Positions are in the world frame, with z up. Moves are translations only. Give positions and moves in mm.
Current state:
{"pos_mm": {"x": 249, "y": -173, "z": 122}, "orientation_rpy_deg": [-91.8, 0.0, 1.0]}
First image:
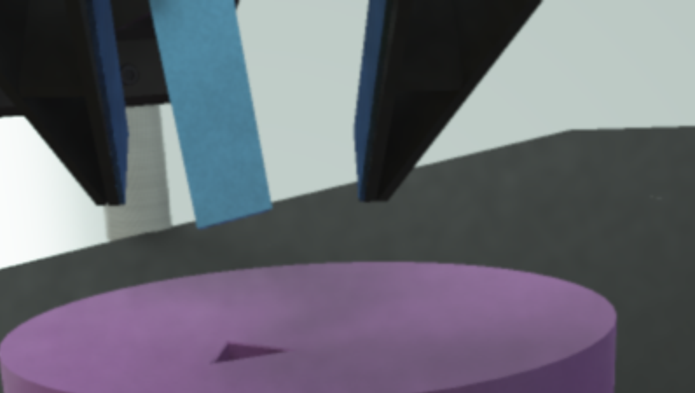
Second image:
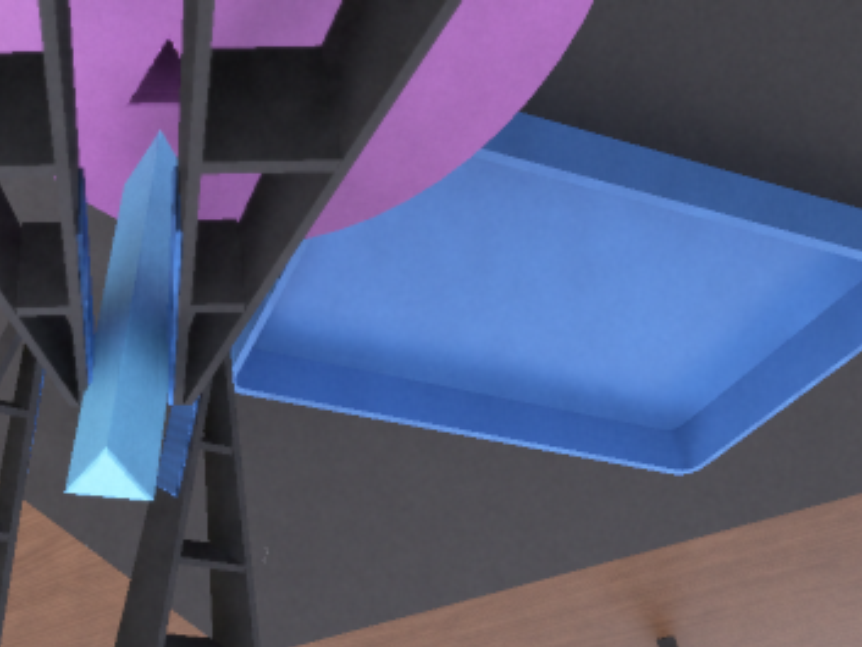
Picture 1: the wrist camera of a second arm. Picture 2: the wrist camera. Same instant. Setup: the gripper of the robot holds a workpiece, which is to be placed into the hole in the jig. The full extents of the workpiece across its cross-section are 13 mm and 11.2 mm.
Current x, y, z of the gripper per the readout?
{"x": 249, "y": -173, "z": 122}
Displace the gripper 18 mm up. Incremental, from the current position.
{"x": 0, "y": 0, "z": 18}
